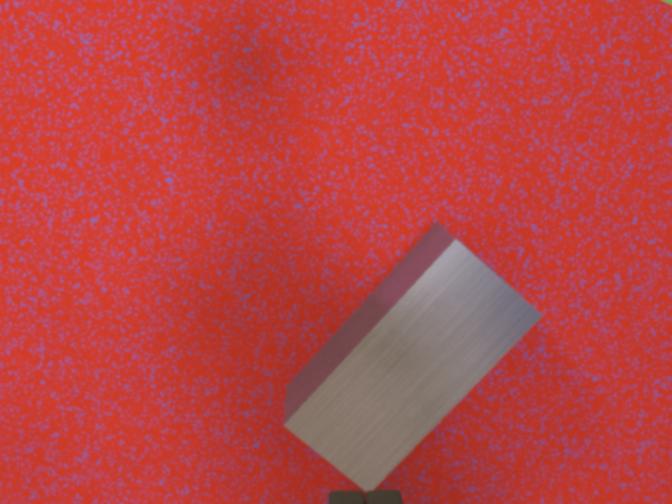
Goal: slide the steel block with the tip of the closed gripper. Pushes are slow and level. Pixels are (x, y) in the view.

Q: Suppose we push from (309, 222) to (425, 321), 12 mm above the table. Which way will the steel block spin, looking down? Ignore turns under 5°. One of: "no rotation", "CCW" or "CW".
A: CW
